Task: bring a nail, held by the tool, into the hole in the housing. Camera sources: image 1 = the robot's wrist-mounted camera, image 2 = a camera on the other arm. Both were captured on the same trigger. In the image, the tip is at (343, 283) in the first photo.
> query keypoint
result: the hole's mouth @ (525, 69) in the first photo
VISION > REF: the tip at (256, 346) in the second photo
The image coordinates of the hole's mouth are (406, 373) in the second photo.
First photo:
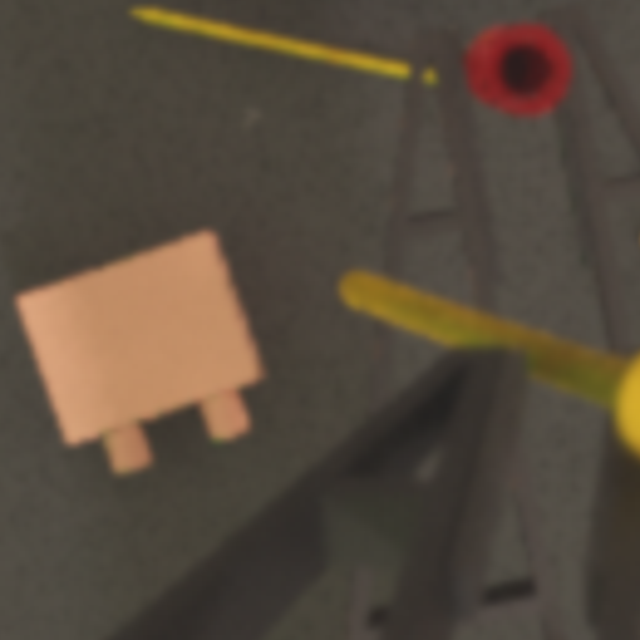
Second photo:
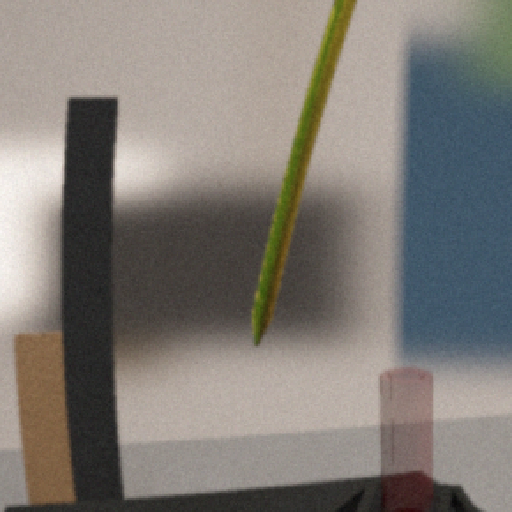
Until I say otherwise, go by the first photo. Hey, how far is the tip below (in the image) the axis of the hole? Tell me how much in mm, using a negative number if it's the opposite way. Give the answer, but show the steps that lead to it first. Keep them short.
Tip at (343, 283), hole at (525, 69)
Gap along the axis ≈ 8.5 mm
Pushed straight in, it lands at (343, 273)
Its miss has a component of 204.4 px down in the image
Scale that way ≈ 9.6 px/mm
Offset = 204.4 / 9.6 = 21.3 mm
So: 21.3
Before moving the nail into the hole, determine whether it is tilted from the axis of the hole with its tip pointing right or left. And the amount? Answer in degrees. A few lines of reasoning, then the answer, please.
Tip at (343, 283)
50 mm back along its center line: (510, 345)
If it were straight, that would be at (341, 359)
The difference has a component of 170.1 px right
At about 13.12 px/mm, that's 170.1 / 13.12 = 13.0 mm
Its rear end leans asin(13.0 / 50) = 15° that way, so its tip points left
So: left, 15°
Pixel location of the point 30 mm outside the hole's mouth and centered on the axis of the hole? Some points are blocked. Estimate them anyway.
(554, 73)
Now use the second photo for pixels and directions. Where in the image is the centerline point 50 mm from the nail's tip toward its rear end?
(334, 37)
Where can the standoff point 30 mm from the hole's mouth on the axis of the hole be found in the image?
(407, 208)
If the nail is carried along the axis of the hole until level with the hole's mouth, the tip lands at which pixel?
(258, 396)
